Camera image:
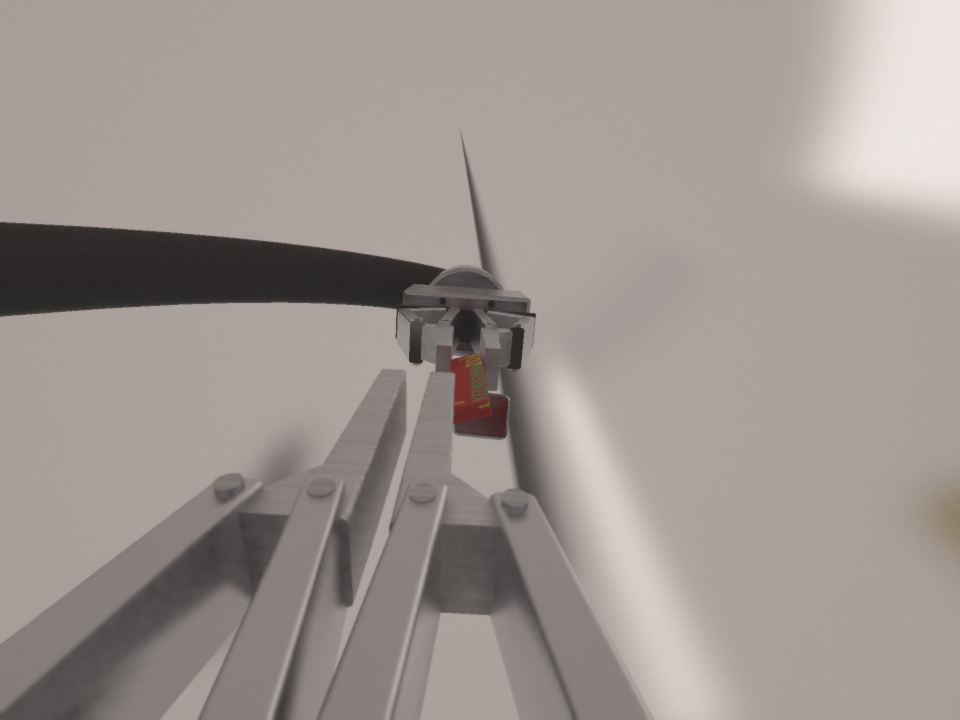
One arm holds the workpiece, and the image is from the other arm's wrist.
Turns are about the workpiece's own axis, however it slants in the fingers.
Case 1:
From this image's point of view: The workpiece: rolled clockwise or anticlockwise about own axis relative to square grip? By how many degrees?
Anticlockwise, 17°
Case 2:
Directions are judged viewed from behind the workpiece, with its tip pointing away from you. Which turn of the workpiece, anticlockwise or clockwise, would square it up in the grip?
Anticlockwise
